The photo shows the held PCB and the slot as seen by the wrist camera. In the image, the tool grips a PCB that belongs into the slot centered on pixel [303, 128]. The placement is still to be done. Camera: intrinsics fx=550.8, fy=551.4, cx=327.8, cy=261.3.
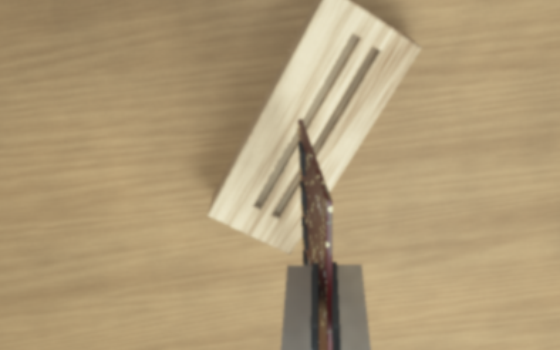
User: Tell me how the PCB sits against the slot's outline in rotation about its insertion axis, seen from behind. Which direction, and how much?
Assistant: Counterclockwise, 32 degrees
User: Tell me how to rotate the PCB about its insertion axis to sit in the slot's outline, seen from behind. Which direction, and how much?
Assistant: Clockwise, 32 degrees
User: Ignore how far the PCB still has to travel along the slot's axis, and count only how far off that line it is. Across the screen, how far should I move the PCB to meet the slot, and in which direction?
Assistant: 2.3 mm to the right
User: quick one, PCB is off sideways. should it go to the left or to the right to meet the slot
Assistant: to the right
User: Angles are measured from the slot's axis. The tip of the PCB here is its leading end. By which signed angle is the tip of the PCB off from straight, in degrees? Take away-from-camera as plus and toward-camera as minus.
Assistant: -3°
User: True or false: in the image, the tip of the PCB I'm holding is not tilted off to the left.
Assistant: False
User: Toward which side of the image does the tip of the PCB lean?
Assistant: Left
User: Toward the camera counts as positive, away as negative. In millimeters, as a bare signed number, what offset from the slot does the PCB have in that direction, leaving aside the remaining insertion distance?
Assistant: -28.1
